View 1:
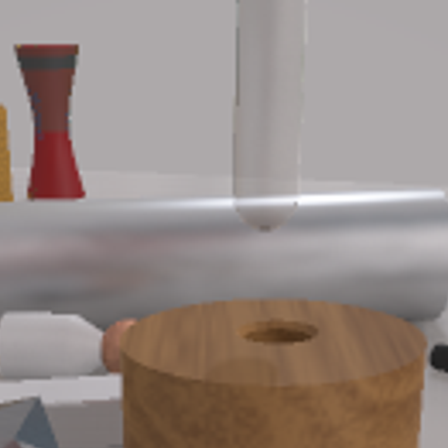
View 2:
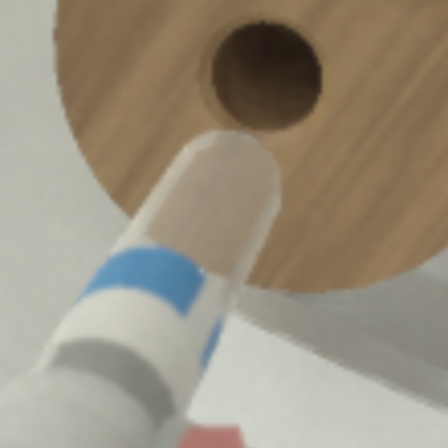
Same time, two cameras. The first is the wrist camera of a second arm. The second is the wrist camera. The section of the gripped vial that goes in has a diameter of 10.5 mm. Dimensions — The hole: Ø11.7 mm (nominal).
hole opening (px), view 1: (277, 331)
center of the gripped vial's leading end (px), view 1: (265, 229)
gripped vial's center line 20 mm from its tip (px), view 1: (268, 99)
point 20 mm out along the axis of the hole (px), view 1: (279, 209)
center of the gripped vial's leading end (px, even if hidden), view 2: (235, 171)
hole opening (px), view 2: (264, 80)
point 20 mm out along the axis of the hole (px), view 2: (225, 145)
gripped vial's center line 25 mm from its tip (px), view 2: (181, 264)
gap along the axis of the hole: 16.3 mm
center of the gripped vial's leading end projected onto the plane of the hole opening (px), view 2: (265, 116)
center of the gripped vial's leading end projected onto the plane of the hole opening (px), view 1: (263, 326)
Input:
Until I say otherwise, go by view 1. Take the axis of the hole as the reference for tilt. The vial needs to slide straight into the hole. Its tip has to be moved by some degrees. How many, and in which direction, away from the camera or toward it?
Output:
3 degrees, toward the camera.
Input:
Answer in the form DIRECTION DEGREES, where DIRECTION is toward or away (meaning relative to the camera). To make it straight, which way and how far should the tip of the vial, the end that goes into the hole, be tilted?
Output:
toward 3
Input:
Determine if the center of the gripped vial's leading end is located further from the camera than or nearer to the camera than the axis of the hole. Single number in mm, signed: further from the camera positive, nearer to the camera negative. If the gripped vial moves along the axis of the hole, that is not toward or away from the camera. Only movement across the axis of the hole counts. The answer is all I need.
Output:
3.0
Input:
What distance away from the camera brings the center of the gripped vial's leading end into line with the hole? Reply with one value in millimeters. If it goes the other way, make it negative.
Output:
-3.0
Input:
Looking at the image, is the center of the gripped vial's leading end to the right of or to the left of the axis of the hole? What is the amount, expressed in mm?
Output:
2.3 mm left
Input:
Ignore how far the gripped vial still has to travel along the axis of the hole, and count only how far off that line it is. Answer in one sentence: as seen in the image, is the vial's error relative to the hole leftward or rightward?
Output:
Its error is leftward.
